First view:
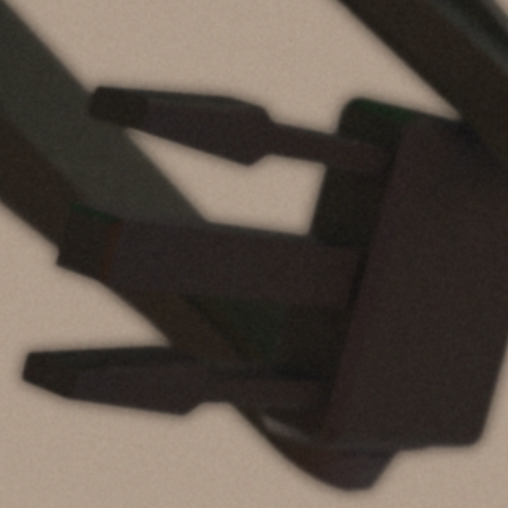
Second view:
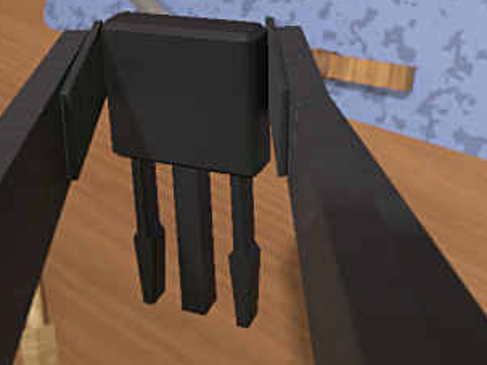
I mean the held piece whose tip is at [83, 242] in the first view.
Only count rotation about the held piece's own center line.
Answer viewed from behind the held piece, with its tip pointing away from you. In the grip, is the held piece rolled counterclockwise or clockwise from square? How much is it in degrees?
Clockwise, 24.1°

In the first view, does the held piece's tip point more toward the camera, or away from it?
Toward

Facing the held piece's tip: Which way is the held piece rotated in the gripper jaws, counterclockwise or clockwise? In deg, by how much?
Counterclockwise, 24.1°

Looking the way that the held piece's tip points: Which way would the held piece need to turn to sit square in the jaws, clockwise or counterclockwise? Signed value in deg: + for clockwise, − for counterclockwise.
-24.1

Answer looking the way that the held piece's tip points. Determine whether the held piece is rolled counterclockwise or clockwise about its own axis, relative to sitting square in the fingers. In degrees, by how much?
Clockwise, 24.1°
